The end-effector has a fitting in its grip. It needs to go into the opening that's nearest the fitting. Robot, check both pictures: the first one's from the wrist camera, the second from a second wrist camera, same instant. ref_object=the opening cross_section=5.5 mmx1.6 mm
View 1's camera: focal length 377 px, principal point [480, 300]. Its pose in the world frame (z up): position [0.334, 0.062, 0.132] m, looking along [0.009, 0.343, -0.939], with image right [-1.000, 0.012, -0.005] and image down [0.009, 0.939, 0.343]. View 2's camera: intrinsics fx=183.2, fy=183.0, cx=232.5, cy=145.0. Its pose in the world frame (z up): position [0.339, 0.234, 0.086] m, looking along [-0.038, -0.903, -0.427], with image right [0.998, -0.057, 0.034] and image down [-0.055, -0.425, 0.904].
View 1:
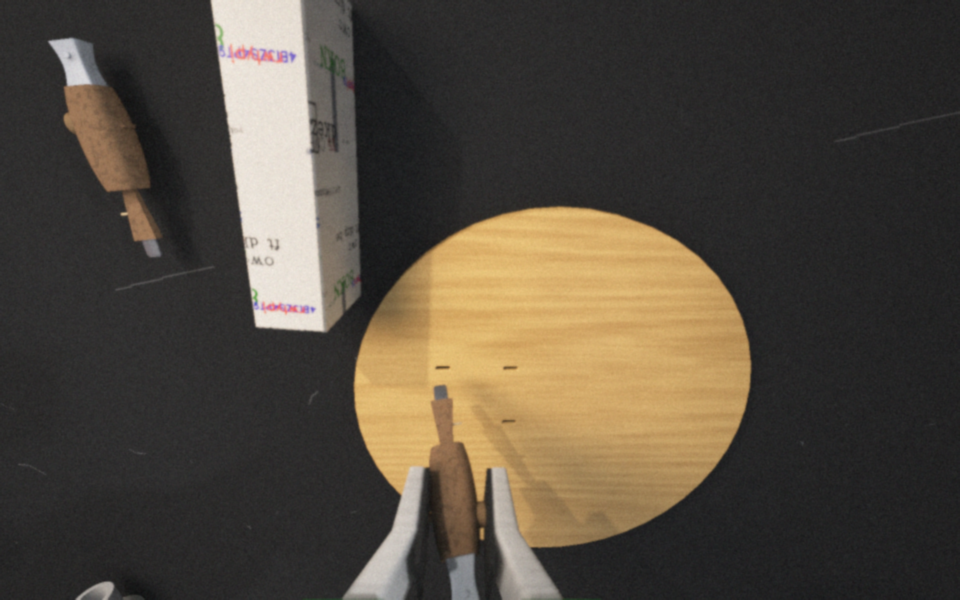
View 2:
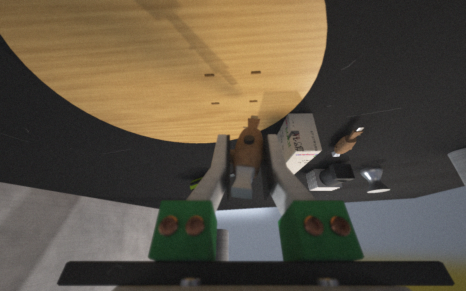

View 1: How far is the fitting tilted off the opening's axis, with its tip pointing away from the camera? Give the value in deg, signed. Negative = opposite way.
-26
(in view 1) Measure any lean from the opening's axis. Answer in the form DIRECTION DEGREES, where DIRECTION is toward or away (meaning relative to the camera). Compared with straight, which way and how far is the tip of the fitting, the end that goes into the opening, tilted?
toward 26
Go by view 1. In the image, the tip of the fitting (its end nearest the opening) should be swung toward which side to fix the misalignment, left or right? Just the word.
right
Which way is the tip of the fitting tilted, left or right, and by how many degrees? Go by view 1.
Left, 16 degrees
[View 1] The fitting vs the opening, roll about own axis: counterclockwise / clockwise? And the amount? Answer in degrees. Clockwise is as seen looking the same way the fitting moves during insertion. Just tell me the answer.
counterclockwise, 1 deg
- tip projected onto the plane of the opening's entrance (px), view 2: [253, 101]
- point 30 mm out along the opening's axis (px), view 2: [257, 141]
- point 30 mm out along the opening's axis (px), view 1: [433, 419]
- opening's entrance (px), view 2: [253, 101]
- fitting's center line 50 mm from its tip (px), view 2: [245, 170]
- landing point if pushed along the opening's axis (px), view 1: [443, 368]
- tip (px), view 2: [254, 116]
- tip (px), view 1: [439, 385]
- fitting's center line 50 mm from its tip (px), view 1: [460, 554]
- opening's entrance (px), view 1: [443, 368]
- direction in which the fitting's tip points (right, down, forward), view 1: [-0.18, -0.74, 0.65]
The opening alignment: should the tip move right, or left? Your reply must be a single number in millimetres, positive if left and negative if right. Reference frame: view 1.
0.0
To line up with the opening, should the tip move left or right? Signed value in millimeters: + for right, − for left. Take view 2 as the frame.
0.0
